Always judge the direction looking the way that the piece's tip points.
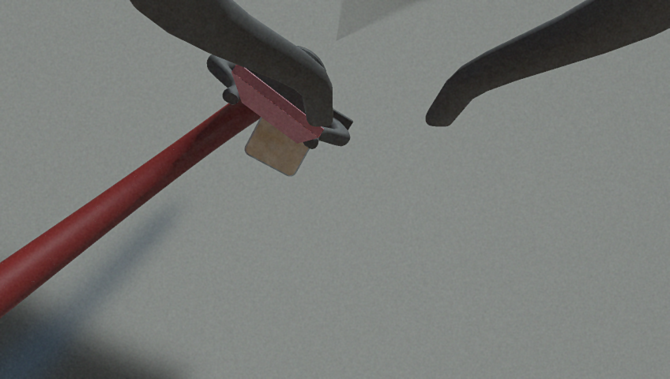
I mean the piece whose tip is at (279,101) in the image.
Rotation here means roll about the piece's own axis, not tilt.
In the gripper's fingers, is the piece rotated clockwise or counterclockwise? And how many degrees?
counterclockwise, 8°
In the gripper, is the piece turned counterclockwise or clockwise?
counterclockwise
